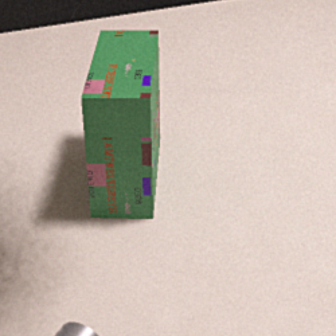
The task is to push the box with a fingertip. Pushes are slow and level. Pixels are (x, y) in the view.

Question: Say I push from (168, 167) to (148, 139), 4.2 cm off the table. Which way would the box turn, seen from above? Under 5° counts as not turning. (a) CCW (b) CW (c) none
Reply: c
